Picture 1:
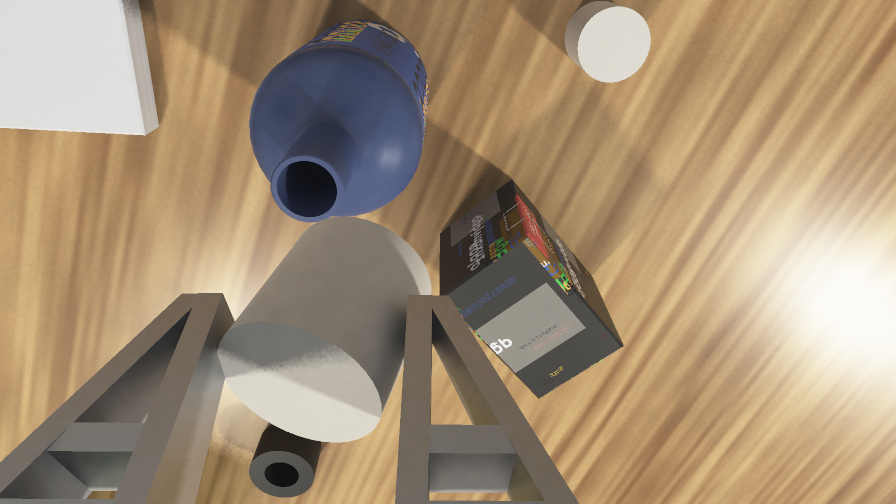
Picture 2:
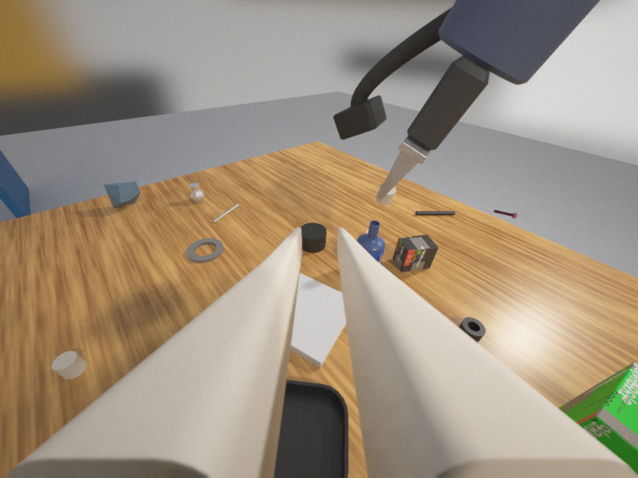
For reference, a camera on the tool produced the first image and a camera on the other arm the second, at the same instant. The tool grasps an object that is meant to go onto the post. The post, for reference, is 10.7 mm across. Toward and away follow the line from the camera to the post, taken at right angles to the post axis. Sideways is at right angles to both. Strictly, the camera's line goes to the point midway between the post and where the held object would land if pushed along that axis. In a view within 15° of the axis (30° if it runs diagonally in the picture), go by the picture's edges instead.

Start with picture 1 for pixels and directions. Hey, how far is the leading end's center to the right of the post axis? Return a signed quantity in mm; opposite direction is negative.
+10.5
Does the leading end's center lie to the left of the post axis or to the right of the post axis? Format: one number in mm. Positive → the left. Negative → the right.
-10.5
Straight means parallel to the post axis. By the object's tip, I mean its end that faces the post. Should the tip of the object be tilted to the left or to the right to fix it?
The tip should be tilted to the left.
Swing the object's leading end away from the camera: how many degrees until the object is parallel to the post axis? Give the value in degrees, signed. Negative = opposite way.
+16.3
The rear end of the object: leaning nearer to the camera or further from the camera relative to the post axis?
Further
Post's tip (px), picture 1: (306, 189)
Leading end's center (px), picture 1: (363, 275)
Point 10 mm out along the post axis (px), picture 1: (291, 216)
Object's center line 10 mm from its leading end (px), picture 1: (326, 337)
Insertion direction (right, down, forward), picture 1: [-0.01, -0.45, 0.89]
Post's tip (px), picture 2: (375, 223)
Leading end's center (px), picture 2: (383, 199)
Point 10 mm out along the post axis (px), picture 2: (376, 215)
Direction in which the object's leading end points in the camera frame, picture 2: [-0.08, 0.53, 0.84]
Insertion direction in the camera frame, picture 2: [-0.04, 0.78, 0.63]
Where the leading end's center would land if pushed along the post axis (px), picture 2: (379, 218)
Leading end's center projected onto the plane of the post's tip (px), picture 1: (382, 196)
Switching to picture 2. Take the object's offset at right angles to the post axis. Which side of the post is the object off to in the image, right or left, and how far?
Right, 3.1 mm
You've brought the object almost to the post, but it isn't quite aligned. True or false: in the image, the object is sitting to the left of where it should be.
False
